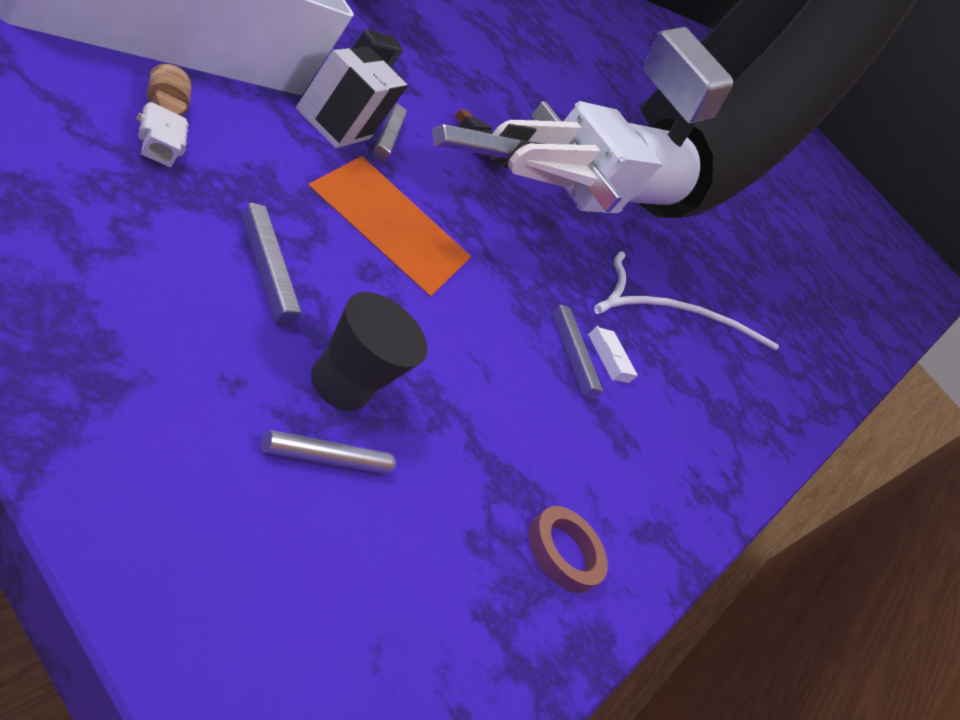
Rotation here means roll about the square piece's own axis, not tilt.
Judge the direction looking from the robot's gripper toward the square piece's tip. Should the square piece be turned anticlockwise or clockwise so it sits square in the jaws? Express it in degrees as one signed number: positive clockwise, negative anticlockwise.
31
